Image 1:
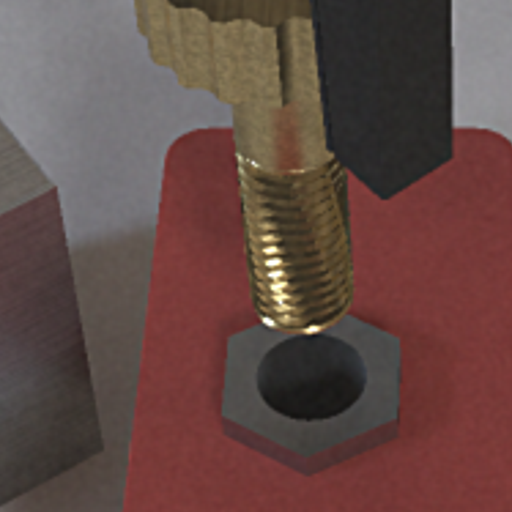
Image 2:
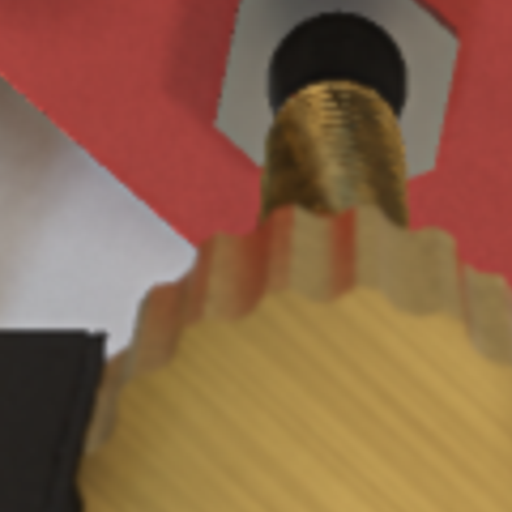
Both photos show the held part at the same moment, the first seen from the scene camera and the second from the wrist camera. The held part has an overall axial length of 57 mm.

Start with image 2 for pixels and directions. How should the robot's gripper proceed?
It's lined up and straight, so slide it straight in.
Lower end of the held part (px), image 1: (302, 297)
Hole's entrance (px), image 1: (311, 376)
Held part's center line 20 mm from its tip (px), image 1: (292, 178)
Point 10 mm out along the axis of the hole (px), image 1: (307, 322)
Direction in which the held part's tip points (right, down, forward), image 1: [0.10, 0.68, 0.73]
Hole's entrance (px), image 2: (337, 83)
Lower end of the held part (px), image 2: (335, 148)
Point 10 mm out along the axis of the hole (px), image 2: (336, 124)
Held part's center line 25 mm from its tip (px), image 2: (332, 286)
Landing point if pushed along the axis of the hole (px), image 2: (336, 86)
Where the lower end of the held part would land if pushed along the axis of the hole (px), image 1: (309, 377)
